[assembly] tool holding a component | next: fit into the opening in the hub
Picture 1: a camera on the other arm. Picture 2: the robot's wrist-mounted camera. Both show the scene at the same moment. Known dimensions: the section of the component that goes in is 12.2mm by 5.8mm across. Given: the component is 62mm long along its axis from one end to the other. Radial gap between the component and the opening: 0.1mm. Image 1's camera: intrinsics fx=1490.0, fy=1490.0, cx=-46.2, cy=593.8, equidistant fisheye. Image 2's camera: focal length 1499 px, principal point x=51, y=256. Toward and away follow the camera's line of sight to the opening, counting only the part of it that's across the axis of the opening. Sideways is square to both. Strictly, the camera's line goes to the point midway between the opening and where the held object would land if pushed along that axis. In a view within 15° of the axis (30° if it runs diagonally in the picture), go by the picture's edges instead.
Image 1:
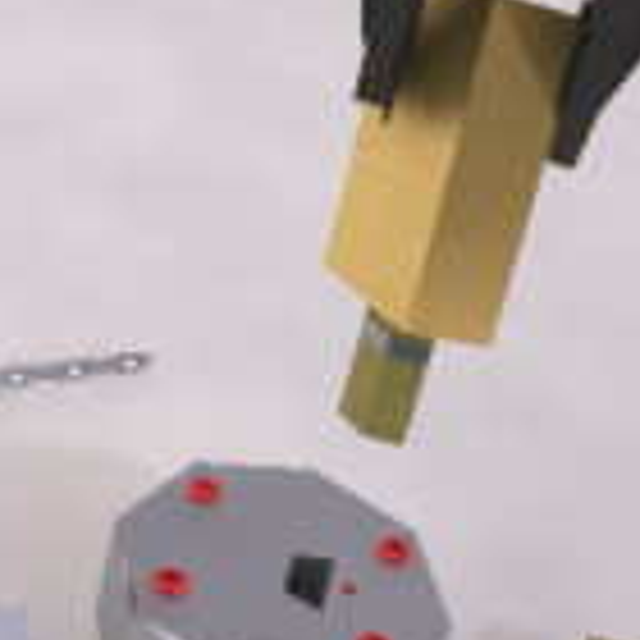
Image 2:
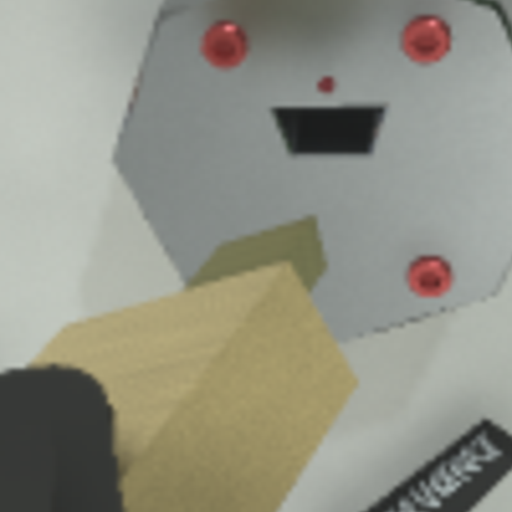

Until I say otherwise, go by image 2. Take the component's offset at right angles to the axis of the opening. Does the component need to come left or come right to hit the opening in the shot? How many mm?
Right, 2.3 mm

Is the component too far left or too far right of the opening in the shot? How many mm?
Left, 2.3 mm

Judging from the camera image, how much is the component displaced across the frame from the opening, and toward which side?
2.3 mm toward the left

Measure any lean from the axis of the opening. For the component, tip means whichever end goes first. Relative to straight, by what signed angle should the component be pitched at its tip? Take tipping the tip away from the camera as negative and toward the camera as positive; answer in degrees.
-5°

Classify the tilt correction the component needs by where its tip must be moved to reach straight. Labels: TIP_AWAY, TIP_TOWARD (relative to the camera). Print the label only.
TIP_AWAY

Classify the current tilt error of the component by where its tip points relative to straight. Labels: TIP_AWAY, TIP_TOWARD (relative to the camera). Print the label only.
TIP_TOWARD

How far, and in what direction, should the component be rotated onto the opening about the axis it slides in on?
27 degrees clockwise

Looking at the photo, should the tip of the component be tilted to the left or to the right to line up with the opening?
To the left.
